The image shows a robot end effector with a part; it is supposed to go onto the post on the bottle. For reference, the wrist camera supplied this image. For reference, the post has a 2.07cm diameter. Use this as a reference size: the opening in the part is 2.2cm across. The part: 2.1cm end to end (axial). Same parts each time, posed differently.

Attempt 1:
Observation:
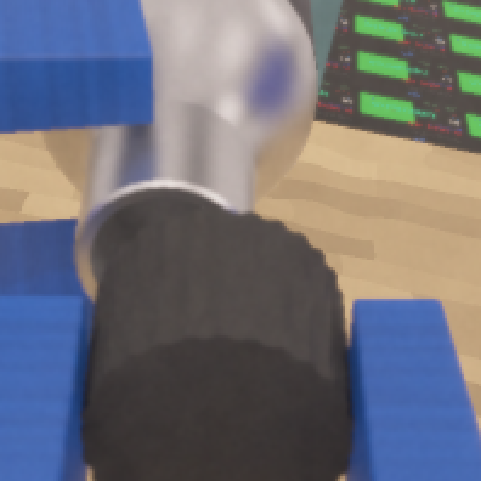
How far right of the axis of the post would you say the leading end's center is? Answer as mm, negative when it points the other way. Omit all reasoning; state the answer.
6.2
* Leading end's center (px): (218, 312)
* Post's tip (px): (164, 261)
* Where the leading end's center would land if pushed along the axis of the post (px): (219, 269)
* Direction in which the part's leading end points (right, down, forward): [0.06, -0.65, 0.76]
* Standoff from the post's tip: 8.1 mm

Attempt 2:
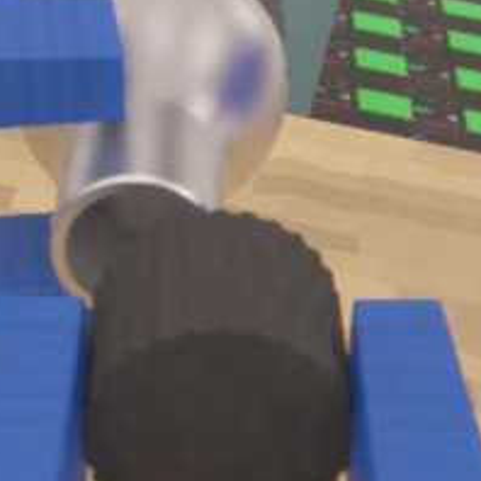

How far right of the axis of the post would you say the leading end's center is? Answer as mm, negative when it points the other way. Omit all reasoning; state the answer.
9.3
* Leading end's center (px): (215, 314)
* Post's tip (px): (135, 253)
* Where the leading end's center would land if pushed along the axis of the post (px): (216, 243)
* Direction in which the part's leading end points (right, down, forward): [0.04, -0.62, 0.78]
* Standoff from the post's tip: 13.8 mm

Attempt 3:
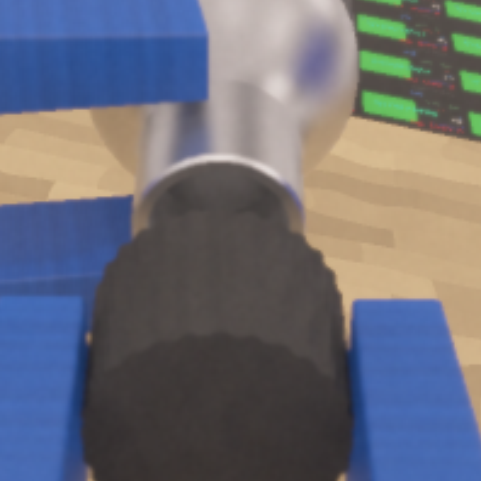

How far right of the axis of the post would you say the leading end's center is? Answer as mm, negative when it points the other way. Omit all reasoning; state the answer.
0.0
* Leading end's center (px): (217, 313)
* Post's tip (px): (218, 233)
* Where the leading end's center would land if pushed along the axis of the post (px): (218, 233)
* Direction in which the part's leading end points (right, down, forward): [0.06, -0.63, 0.77]
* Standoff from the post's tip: 15.6 mm

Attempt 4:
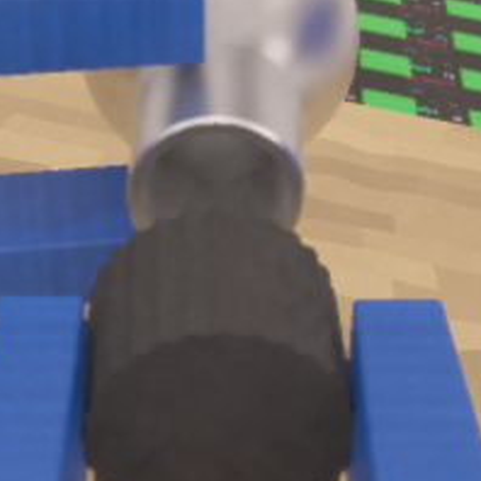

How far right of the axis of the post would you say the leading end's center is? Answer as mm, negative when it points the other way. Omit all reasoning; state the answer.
-0.3
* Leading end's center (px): (211, 313)
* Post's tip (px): (215, 198)
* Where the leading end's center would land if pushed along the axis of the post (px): (212, 236)
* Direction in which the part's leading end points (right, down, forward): [0.01, -0.63, 0.77]
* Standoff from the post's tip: 15.1 mm

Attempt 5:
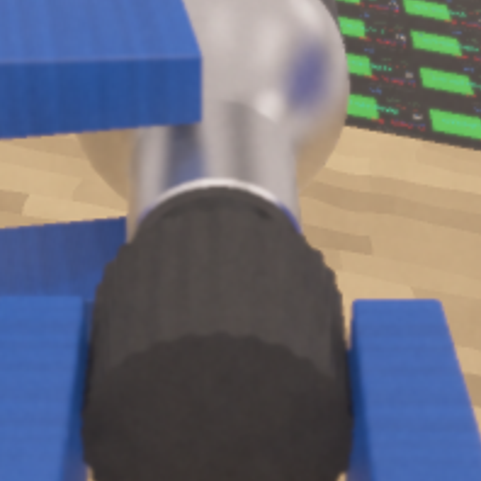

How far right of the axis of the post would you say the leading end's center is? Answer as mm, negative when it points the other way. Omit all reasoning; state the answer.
0.0
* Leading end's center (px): (217, 313)
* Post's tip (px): (215, 258)
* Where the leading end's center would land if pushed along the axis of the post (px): (215, 258)
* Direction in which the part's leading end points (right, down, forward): [0.06, -0.63, 0.77]
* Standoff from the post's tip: 10.4 mm

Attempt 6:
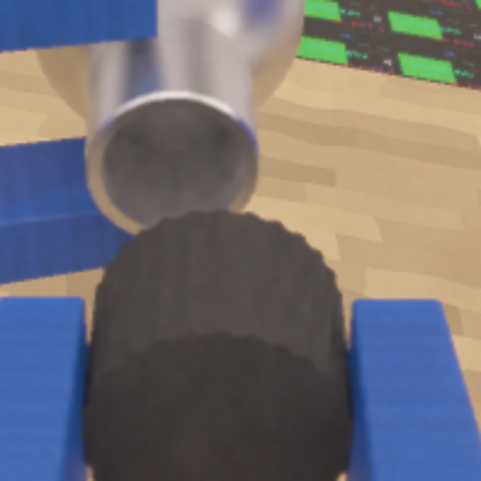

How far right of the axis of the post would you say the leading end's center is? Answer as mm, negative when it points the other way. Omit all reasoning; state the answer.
4.0
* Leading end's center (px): (217, 313)
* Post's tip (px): (173, 171)
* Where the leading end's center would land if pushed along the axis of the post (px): (209, 208)
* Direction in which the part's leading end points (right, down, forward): [0.06, -0.63, 0.77]
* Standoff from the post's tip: 19.9 mm

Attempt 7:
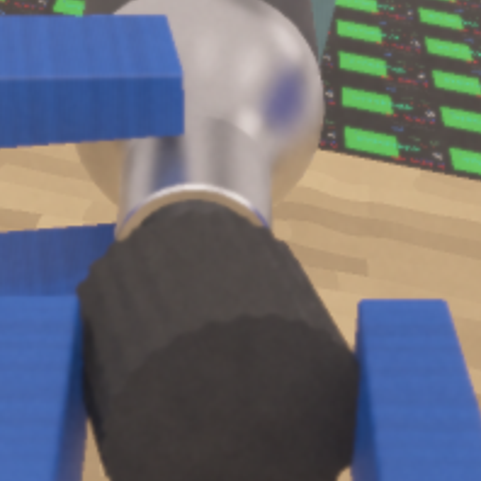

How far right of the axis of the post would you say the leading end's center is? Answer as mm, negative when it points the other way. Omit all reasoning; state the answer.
-0.6
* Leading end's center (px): (188, 320)
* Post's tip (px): (194, 256)
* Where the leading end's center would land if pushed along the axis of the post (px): (190, 193)
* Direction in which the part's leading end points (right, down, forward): [-0.19, -0.55, 0.81]
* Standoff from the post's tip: 27.0 mm

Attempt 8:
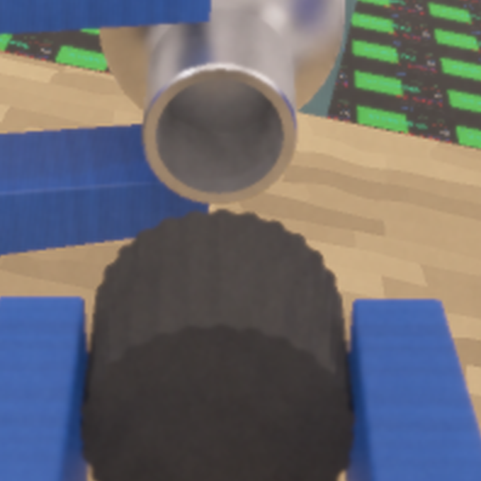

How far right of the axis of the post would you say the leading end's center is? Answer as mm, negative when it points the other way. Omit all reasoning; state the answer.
0.0
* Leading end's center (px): (217, 316)
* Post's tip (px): (219, 137)
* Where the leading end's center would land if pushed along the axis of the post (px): (219, 137)
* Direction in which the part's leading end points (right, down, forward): [0.06, -0.60, 0.80]
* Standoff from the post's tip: 41.7 mm
